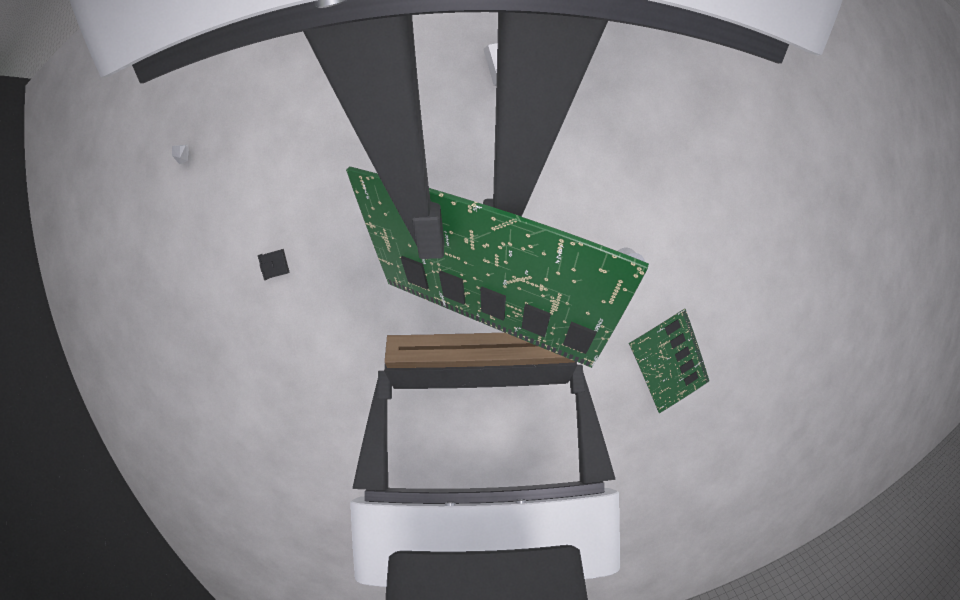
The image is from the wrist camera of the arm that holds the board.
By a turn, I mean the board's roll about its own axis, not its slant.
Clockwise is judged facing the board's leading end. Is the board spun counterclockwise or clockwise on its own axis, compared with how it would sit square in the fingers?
Counterclockwise
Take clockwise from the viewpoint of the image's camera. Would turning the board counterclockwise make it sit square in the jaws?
Yes
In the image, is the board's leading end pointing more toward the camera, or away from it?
Away
